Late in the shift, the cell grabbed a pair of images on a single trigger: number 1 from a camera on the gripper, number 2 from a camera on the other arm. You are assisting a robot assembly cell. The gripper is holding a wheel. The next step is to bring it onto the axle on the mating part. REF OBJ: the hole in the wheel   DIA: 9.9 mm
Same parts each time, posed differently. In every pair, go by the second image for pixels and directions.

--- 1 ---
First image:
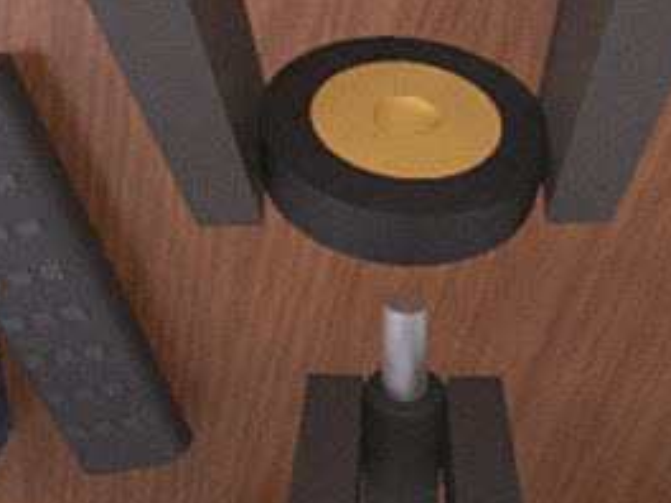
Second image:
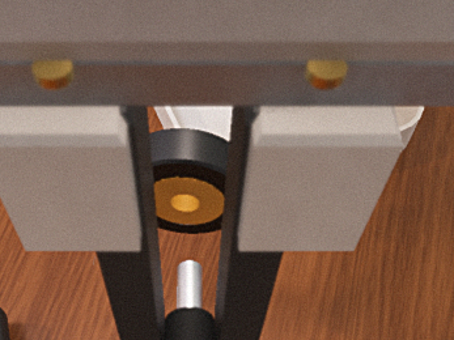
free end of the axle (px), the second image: (189, 269)
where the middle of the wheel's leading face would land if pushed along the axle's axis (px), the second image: (184, 265)

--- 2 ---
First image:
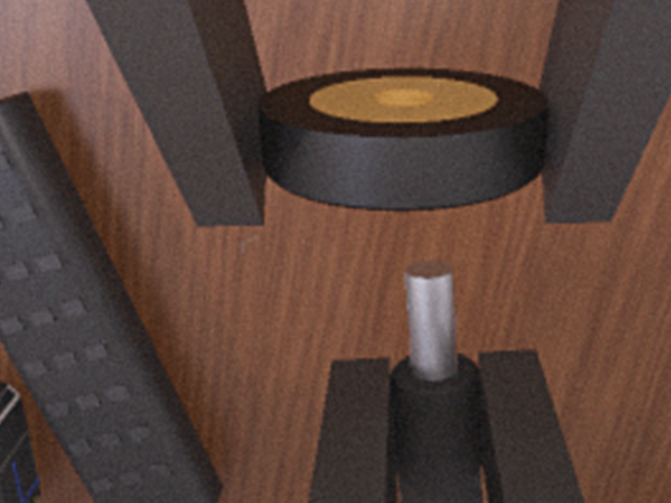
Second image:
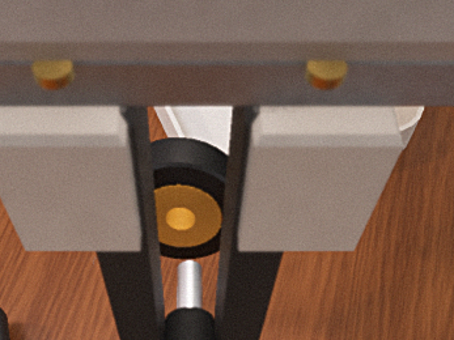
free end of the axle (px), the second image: (189, 269)
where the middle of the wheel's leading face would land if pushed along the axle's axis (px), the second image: (180, 265)

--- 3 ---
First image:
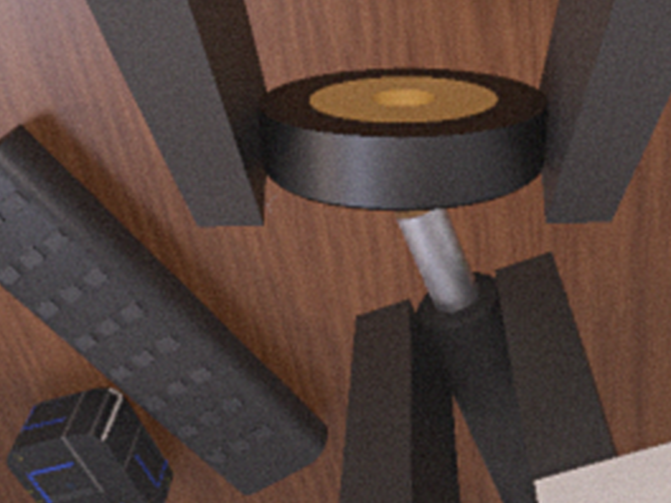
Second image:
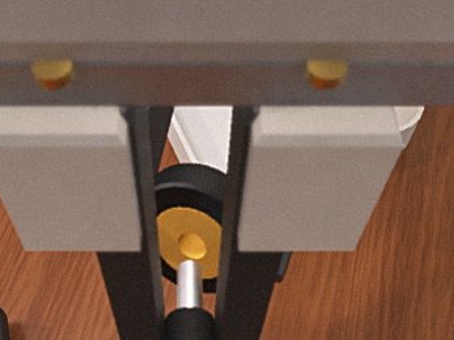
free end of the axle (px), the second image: (189, 269)
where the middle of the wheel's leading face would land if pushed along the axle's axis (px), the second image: (191, 266)

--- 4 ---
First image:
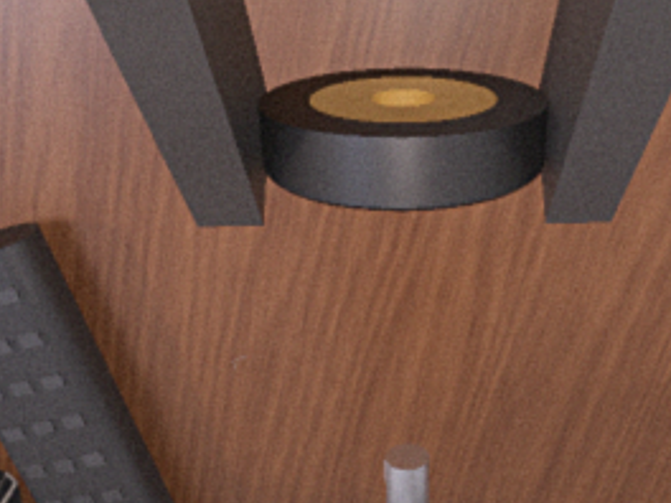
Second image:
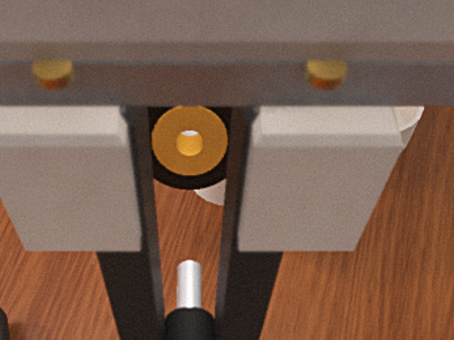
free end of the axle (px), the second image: (189, 269)
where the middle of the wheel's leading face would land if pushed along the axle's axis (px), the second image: (189, 269)

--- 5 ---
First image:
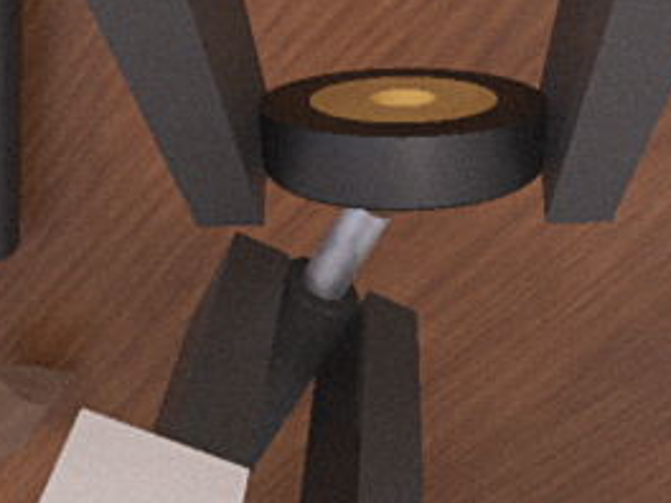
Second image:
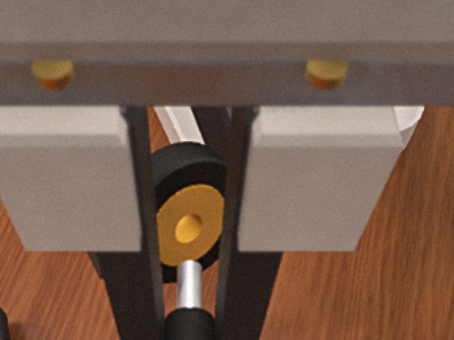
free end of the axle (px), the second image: (189, 269)
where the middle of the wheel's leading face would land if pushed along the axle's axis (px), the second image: (189, 257)
